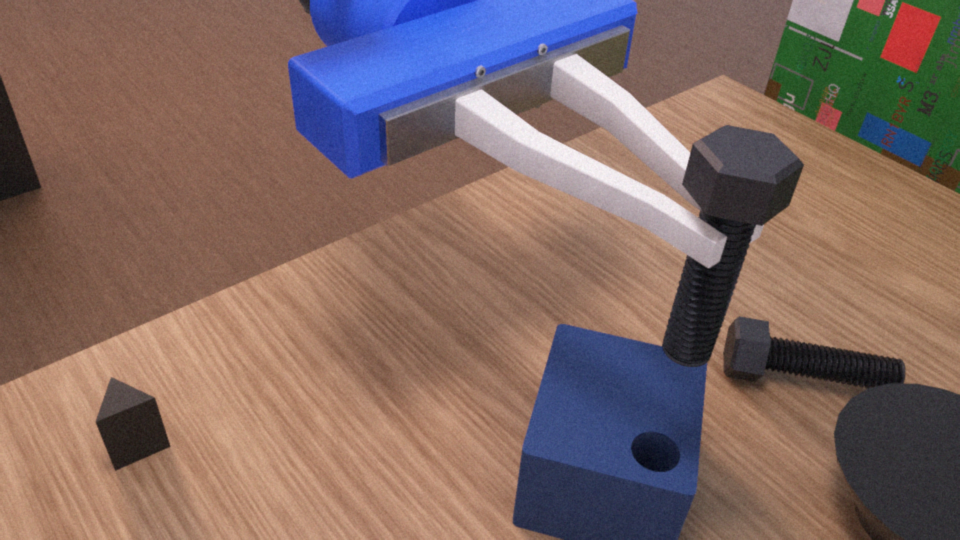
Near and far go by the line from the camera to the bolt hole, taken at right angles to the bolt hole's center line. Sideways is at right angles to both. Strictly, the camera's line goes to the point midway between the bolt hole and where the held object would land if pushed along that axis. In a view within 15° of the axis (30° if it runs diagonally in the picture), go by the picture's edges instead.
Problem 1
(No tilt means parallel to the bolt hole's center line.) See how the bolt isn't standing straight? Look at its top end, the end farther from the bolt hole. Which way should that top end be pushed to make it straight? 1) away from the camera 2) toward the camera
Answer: 2

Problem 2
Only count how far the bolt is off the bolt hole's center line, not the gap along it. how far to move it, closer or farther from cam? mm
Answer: closer, 7 mm
